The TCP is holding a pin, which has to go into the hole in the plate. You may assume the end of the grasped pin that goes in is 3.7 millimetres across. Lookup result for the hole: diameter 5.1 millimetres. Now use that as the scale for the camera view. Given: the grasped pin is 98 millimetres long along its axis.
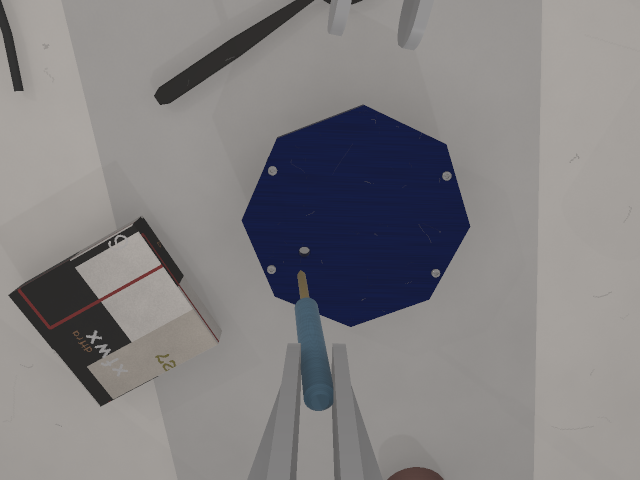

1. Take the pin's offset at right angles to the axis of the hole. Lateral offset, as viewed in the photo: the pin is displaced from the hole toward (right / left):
Left
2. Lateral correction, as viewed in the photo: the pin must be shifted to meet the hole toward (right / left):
Right
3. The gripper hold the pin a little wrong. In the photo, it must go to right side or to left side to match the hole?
Right side
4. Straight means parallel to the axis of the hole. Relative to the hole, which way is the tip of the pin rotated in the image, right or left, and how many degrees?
Left, 3 degrees
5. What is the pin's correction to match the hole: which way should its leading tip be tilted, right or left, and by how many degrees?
Right, 3 degrees
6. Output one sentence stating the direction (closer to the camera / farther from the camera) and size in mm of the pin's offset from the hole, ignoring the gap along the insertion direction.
The pin is 5.4 mm farther from the camera.
